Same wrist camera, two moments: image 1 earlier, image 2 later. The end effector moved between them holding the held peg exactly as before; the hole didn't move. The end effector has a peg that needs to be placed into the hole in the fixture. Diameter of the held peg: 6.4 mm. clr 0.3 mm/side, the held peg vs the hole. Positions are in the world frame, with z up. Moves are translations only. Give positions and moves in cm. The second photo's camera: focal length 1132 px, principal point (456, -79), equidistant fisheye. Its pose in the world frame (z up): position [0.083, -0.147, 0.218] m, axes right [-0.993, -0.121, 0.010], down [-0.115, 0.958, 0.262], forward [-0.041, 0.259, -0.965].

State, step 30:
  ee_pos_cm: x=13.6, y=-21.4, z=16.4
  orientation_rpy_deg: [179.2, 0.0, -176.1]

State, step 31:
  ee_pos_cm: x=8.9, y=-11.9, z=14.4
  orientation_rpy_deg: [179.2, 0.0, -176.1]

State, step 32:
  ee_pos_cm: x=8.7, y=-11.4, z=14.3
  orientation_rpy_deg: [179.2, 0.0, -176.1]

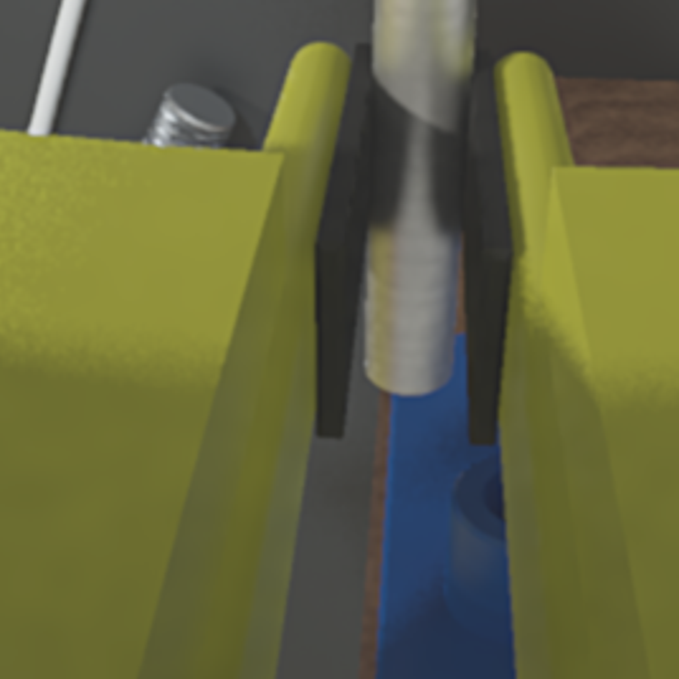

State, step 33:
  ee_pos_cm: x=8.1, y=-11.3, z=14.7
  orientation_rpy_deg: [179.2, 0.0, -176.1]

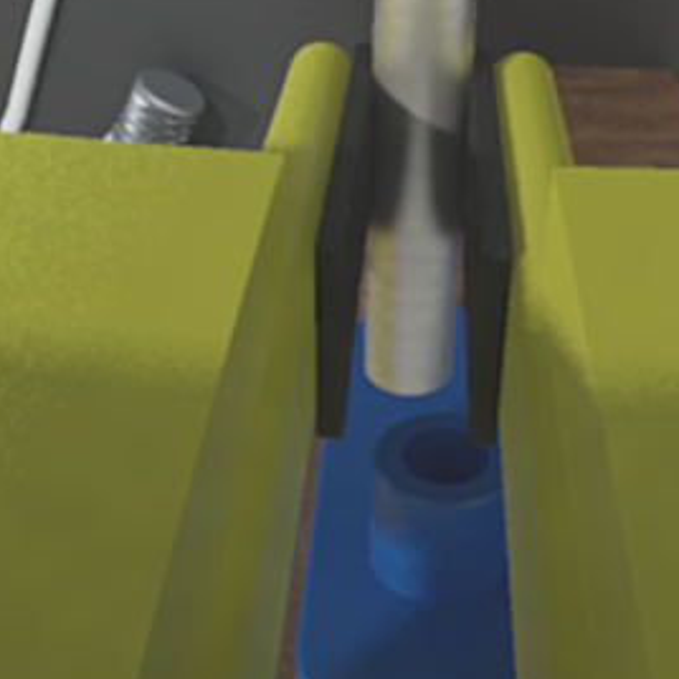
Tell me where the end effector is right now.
x=8.1, y=-11.3, z=14.7
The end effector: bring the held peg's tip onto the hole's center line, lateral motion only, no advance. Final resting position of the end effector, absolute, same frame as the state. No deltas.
x=7.8, y=-11.3, z=14.5
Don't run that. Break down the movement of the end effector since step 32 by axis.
x=-0.6, y=0.1, z=0.4
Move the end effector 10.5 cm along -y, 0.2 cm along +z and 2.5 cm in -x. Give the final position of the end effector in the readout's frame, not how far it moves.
x=5.6, y=-21.8, z=14.9
